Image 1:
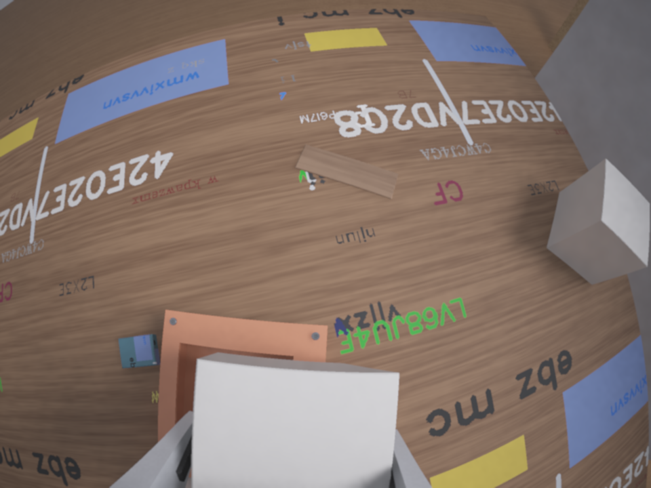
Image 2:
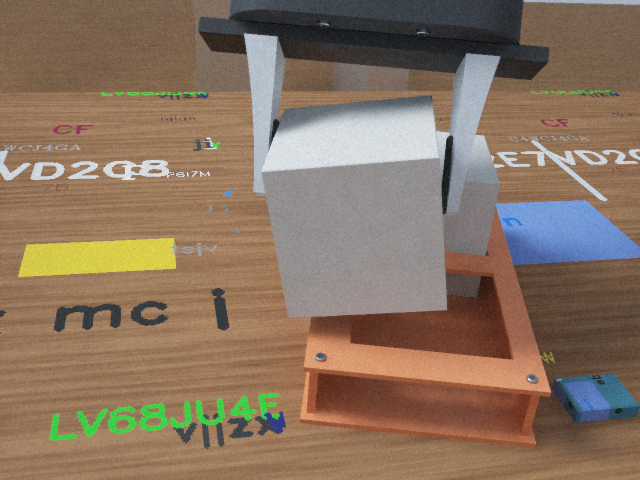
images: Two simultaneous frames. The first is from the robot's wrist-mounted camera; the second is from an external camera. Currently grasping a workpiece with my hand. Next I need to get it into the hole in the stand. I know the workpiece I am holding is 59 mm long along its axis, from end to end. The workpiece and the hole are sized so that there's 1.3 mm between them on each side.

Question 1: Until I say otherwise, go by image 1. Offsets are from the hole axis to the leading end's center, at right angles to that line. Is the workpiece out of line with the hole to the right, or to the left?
right
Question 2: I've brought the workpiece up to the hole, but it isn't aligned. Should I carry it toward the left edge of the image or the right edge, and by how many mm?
The left edge, 24.5 mm
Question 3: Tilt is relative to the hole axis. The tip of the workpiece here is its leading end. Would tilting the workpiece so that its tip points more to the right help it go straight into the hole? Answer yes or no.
yes
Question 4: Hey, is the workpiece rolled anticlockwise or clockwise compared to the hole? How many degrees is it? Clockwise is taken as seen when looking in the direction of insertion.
Clockwise, 1 deg
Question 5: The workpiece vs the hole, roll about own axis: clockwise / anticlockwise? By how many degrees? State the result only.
Clockwise, 1 deg
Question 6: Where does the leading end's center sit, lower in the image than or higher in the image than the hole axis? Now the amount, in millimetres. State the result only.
Lower, 1.5 mm
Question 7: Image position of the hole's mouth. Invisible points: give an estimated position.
(230, 407)
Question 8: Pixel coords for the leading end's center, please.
(277, 420)
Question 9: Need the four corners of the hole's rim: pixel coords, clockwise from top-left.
(179, 342), (293, 355), (287, 468), (174, 450)
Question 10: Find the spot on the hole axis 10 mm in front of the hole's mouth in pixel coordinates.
(225, 411)
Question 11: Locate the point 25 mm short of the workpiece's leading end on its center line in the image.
(283, 435)
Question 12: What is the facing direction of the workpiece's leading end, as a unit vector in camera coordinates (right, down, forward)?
[-0.22, 0.29, 0.93]
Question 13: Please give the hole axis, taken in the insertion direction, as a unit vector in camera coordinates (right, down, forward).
[-0.03, 0.29, 0.96]
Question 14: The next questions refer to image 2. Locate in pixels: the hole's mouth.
(427, 305)
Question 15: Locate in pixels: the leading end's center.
(369, 271)
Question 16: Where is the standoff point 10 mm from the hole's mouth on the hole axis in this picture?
(431, 284)
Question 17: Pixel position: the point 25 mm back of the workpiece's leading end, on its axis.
(362, 214)
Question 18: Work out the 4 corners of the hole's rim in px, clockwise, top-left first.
(356, 259), (493, 273), (514, 359), (350, 343)
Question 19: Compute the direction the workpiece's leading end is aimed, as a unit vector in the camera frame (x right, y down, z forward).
[0.13, 0.86, 0.50]
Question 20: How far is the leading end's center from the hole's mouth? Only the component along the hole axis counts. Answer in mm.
13.0 mm
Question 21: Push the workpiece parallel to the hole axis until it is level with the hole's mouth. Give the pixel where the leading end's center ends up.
(365, 299)
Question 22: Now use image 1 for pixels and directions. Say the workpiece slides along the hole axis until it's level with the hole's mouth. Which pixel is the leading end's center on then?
(279, 413)
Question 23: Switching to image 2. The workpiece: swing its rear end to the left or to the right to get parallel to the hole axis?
Right
